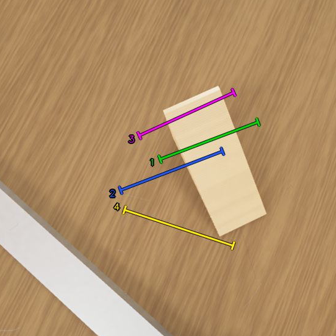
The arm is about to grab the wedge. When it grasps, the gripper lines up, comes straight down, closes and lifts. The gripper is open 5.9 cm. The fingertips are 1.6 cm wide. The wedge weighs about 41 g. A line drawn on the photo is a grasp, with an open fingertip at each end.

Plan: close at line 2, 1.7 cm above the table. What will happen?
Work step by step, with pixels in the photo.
Open fingertips: [120, 190] and [222, 151]
Way in: a finger hits the wedge at [219, 128].
Answer: A finger hits the wedge on the way in.
